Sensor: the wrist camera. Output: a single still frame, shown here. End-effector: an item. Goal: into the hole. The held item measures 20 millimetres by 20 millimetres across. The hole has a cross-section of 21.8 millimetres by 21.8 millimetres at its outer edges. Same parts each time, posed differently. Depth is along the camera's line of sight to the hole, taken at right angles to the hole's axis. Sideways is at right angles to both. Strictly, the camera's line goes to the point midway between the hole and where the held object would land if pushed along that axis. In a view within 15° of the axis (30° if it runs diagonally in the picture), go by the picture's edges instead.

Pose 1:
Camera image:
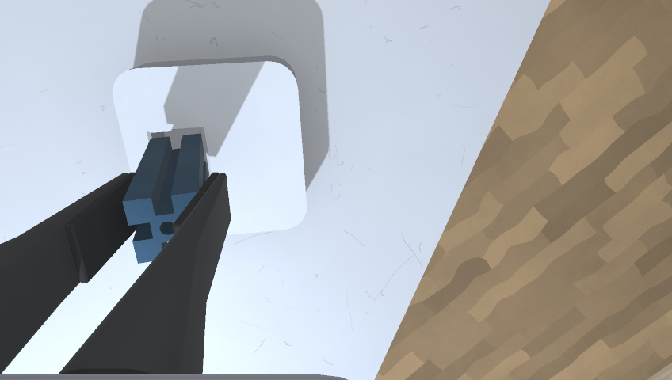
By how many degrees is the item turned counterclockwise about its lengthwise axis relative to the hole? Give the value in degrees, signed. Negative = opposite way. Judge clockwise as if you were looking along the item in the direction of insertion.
-1

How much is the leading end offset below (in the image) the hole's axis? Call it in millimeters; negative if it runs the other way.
-1.4

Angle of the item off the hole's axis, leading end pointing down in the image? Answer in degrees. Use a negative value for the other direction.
0

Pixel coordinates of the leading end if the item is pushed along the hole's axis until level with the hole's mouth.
(184, 152)

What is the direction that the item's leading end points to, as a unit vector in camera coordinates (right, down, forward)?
[-0.27, -0.37, 0.89]

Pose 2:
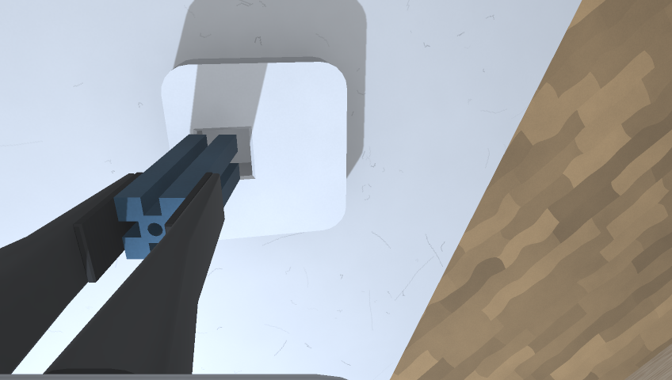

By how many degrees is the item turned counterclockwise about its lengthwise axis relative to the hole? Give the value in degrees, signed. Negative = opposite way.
0

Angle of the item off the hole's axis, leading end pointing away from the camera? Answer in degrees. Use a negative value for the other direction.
-3

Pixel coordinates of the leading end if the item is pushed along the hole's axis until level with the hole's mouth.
(215, 155)

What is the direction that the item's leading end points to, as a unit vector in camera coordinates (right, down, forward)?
[0.00, -0.39, 0.92]

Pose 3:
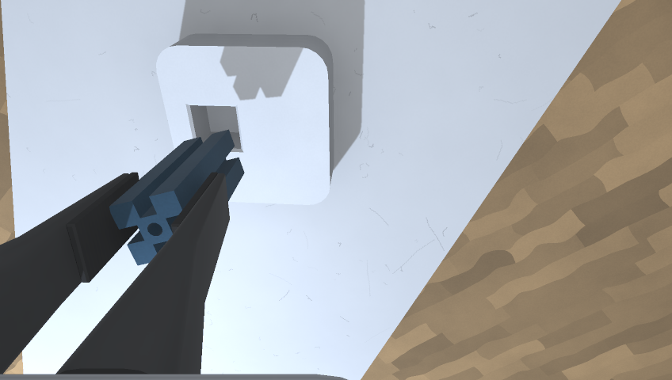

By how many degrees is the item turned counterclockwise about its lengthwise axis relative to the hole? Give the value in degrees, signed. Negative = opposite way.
14

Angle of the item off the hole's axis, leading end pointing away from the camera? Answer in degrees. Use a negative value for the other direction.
10

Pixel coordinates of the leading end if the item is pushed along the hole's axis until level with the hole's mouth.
(231, 133)

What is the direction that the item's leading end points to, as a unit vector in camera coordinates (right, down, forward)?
[0.00, -0.39, 0.92]

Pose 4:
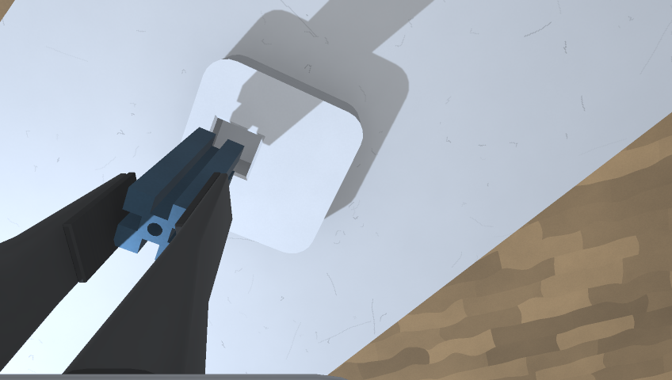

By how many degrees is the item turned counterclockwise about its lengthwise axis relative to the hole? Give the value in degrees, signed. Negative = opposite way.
0

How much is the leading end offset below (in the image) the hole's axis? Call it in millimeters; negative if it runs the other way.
-1.5

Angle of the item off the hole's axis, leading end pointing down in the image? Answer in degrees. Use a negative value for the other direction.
-1

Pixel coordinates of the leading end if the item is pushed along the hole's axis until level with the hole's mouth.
(224, 145)

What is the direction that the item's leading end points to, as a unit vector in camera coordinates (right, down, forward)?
[0.00, -0.39, 0.92]

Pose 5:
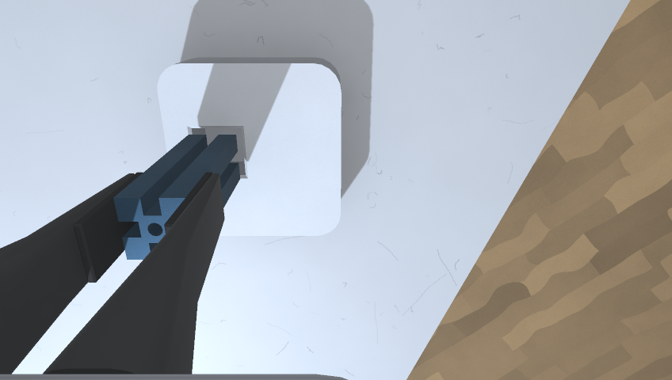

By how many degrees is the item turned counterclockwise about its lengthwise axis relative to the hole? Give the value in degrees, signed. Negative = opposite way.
0

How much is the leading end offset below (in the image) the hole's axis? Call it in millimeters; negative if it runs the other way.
0.0

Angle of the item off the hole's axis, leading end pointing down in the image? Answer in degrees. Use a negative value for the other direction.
0

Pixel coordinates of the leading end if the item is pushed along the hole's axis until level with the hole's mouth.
(218, 152)

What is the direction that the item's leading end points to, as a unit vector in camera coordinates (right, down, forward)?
[0.00, -0.39, 0.92]

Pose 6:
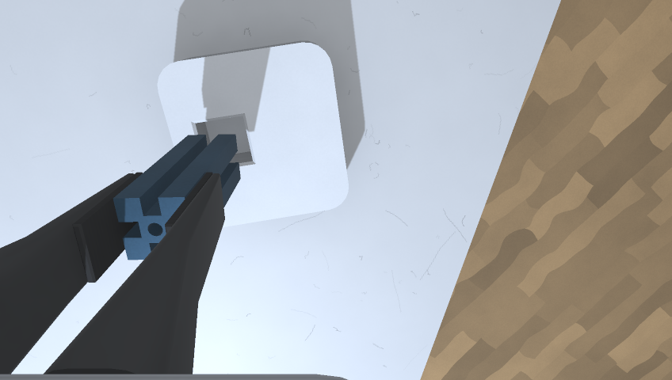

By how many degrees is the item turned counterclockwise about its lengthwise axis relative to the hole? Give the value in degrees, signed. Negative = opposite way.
-7

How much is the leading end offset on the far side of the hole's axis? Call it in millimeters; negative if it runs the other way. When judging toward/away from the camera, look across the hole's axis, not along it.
2.8

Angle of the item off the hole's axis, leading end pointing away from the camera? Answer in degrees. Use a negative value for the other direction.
-4

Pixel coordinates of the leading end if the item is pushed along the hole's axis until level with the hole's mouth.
(220, 147)

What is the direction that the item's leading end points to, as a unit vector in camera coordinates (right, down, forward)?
[0.00, -0.39, 0.92]

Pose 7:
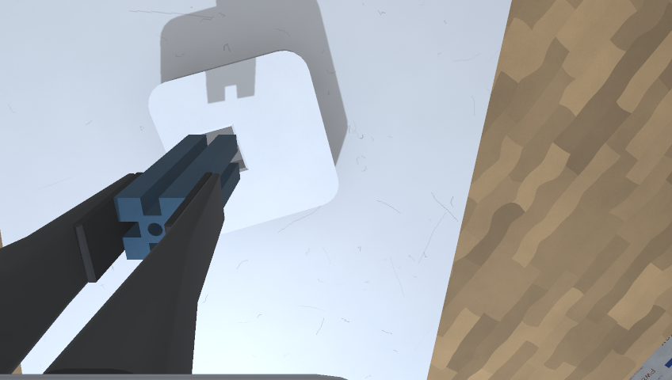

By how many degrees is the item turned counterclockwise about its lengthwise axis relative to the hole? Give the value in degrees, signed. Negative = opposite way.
-14

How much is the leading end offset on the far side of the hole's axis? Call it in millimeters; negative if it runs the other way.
-6.0

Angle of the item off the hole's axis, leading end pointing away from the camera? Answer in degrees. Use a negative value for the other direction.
-7

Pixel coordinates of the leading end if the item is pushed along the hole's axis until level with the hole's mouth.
(222, 143)

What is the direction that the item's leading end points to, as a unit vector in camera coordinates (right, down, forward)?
[0.00, -0.39, 0.92]
